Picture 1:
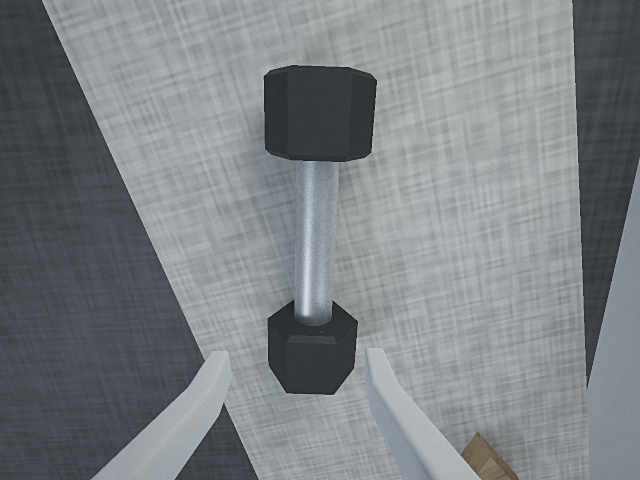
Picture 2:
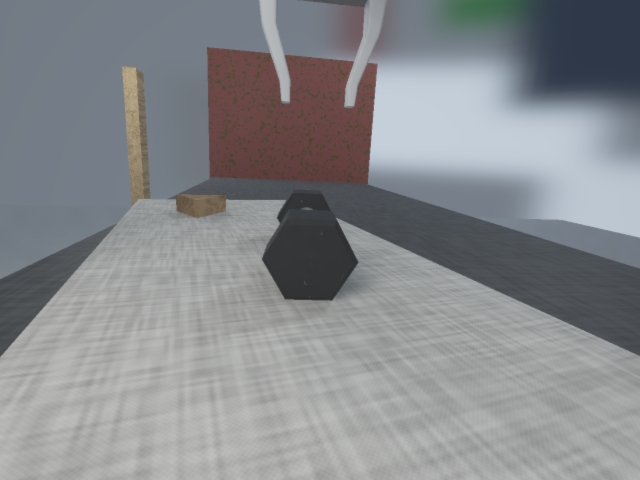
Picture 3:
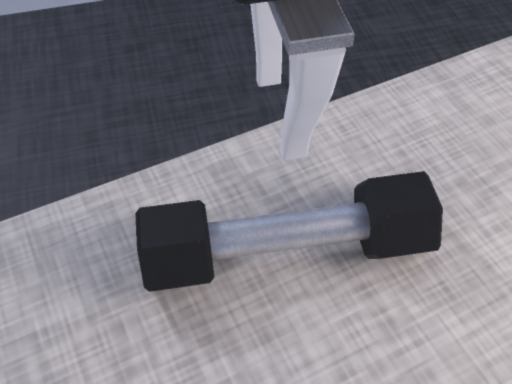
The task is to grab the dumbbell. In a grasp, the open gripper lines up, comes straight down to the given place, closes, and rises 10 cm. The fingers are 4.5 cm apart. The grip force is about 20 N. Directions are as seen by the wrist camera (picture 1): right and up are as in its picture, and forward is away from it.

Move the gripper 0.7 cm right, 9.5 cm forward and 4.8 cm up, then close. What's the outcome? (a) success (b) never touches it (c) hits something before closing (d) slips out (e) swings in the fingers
a
